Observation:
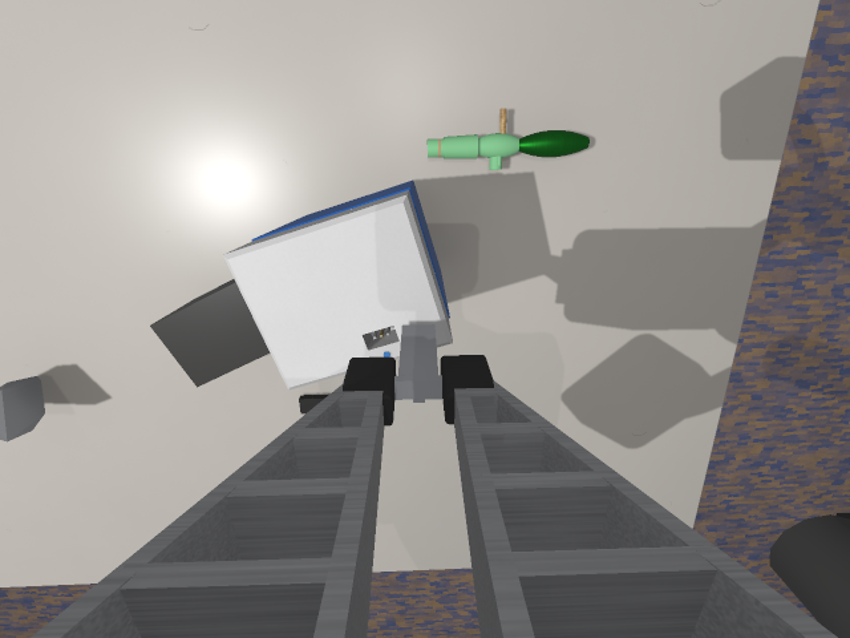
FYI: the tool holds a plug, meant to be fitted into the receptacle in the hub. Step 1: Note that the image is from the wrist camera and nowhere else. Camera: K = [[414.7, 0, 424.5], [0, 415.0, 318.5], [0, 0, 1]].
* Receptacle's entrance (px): [380, 338]
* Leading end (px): [418, 331]
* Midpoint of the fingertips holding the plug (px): [418, 369]
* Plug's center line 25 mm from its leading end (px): [418, 384]
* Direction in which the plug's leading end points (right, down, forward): [-0.01, -0.45, 0.89]
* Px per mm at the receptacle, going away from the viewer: 3.2
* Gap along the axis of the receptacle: 2.6 mm
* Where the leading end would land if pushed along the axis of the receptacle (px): [418, 328]
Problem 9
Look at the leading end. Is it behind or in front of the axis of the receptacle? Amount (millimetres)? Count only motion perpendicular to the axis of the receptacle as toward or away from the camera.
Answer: In front, 4.5 mm
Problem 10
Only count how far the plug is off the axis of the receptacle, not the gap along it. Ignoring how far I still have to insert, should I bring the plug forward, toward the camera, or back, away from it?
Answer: I should bring it back.
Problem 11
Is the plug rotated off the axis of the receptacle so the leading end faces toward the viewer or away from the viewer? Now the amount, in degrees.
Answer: Toward, 6 degrees
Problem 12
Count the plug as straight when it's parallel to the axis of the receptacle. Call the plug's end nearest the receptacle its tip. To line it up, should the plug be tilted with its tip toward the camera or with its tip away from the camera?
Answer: Tilt it 6° with its tip away from the camera.
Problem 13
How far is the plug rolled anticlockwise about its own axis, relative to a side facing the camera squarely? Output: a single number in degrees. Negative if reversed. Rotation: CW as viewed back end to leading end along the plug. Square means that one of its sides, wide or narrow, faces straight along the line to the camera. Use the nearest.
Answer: 1
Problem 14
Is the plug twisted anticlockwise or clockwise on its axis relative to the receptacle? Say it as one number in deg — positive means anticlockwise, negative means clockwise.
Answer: -17
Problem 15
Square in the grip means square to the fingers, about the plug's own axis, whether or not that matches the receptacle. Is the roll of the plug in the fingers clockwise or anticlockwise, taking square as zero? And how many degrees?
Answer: 0 degrees
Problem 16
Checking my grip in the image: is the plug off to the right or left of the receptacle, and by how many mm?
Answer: Right, 10.3 mm
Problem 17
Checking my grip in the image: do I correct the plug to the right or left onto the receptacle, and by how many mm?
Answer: Left, 10.3 mm
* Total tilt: 6 degrees
